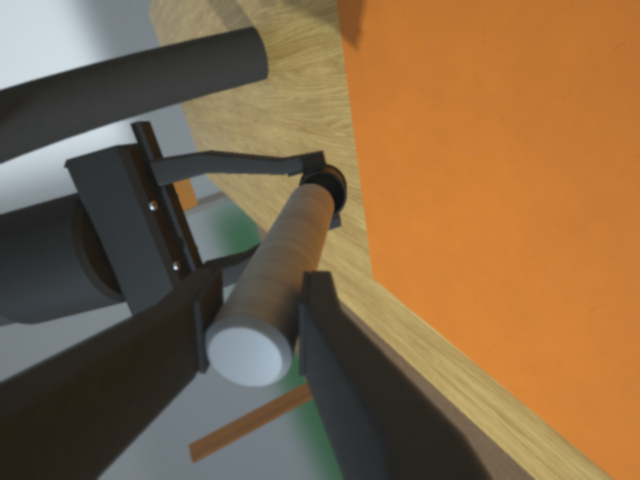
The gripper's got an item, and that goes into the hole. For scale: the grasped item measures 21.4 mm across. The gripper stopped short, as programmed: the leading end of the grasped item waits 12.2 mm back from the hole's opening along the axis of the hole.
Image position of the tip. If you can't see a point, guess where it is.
(311, 204)
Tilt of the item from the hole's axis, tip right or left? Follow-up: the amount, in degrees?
Right, 7°
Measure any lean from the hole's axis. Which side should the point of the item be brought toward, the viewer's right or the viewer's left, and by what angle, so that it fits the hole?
The viewer's left, 7°
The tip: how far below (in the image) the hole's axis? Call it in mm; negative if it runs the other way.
1.9
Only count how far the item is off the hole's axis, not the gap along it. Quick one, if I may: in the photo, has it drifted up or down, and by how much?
Down, 1.9 mm
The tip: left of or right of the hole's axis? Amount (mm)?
Left, 5.0 mm
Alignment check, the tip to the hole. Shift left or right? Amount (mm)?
Right, 5.0 mm
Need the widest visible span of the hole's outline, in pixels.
44 px
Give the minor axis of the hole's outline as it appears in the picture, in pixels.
43 px
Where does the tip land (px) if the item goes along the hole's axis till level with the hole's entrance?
(312, 199)
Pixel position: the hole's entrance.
(322, 196)
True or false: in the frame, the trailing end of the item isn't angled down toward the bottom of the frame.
False
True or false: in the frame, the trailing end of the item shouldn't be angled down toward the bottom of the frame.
True
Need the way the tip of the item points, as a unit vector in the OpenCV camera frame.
[0.13, -0.43, 0.89]
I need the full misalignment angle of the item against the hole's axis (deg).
11°
